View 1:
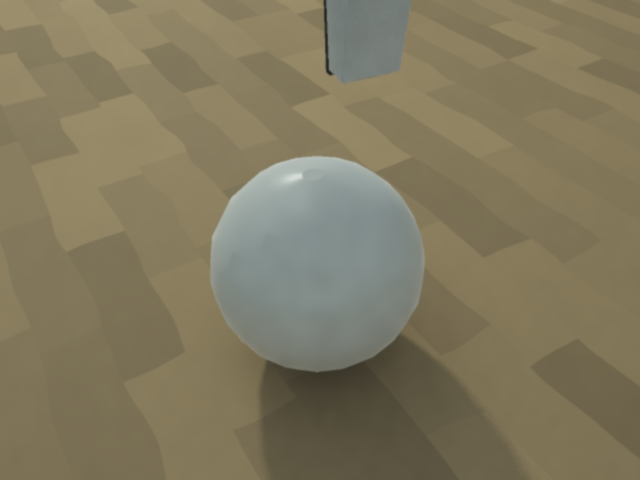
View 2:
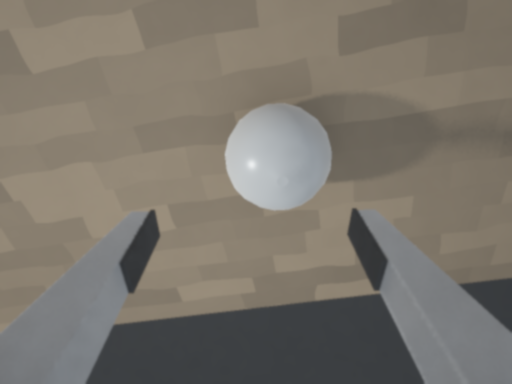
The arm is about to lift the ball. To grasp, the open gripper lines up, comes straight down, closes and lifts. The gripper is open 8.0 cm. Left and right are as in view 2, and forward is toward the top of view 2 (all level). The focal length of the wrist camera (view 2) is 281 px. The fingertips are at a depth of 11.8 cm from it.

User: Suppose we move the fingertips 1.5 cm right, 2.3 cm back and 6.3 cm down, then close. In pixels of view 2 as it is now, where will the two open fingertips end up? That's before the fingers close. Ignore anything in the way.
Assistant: (216, 195) and (337, 194)

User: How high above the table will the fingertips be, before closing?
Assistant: 4.8 cm

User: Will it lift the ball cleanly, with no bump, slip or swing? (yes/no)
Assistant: no
